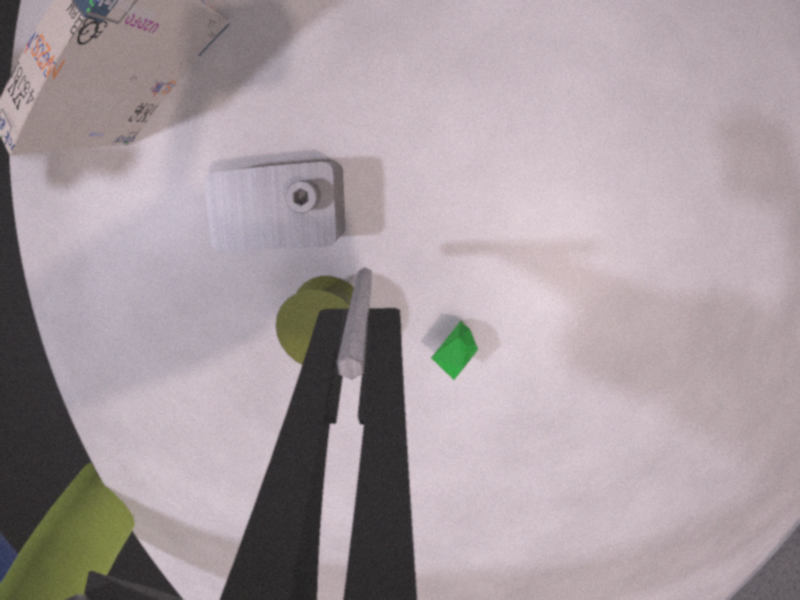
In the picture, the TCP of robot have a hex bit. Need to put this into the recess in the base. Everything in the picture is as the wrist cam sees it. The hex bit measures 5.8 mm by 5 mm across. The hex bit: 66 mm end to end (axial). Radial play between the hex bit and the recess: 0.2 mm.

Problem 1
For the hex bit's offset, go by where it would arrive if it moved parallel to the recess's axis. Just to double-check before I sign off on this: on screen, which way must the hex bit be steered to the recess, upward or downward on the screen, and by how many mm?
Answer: Upward, 27.5 mm
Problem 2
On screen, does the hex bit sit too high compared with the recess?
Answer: No
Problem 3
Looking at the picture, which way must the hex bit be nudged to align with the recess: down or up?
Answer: Up
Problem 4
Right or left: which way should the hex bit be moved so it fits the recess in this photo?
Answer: left
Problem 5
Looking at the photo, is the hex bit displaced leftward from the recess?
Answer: No
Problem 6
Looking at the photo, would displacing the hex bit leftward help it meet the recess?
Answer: Yes
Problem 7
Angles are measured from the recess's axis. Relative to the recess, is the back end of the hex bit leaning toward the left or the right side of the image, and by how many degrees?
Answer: Toward the right side, 5 degrees
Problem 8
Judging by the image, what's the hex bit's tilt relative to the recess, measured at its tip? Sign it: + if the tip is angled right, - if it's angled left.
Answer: -5°
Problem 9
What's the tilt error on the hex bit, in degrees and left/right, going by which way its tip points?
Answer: 5° left
